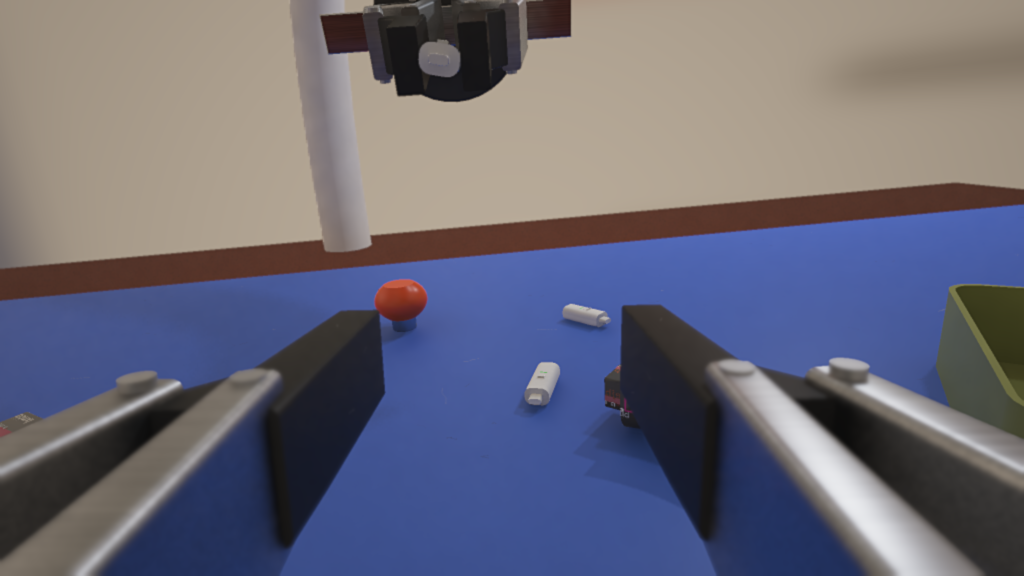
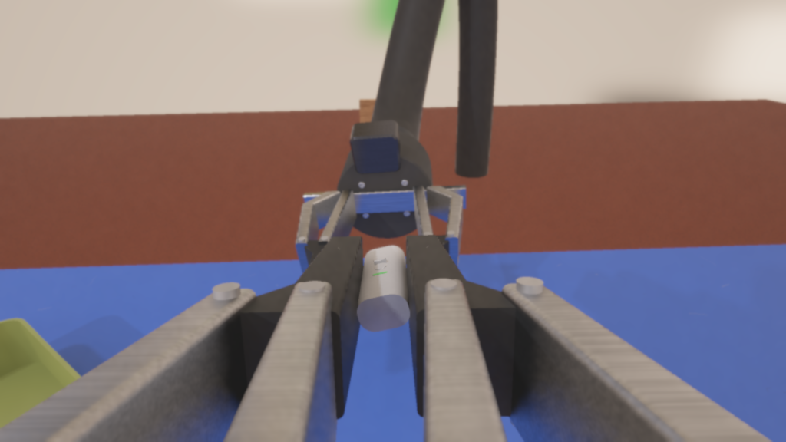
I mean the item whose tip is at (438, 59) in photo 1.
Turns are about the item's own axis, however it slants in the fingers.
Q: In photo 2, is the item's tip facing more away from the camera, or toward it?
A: Away
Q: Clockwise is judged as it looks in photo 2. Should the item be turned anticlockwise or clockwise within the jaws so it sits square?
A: Clockwise
